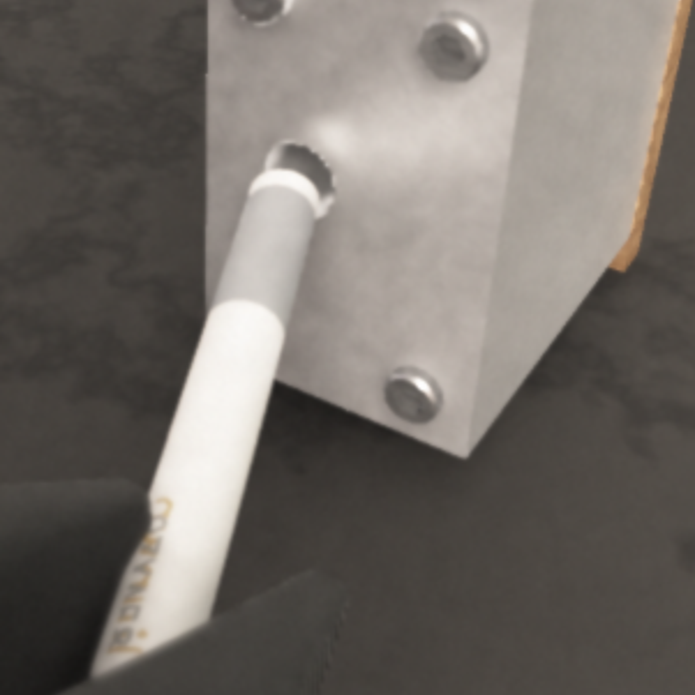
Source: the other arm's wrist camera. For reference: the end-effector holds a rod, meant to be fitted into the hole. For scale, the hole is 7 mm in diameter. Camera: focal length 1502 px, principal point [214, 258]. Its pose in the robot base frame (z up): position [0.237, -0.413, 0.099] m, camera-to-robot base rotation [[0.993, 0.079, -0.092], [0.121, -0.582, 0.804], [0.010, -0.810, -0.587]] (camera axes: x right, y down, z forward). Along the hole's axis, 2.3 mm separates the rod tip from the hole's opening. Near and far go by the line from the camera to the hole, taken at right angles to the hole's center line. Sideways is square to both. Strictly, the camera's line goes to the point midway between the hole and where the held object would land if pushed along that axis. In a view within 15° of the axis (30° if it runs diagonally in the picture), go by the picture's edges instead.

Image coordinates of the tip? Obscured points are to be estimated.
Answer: [286, 193]
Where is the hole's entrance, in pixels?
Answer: [297, 180]
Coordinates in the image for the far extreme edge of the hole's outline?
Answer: [276, 200]
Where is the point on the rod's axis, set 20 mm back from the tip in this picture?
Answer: [239, 349]
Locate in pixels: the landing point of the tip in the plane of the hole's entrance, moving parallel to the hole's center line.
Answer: [299, 181]
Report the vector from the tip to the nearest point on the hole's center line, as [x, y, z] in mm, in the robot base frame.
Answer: [-0.2, 0.1, 0.0]
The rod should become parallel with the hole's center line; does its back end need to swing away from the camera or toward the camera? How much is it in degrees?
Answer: 9 deg away
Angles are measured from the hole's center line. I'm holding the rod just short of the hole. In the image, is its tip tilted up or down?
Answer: Up
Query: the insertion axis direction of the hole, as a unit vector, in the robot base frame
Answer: [0.44, 0.90, 0.00]
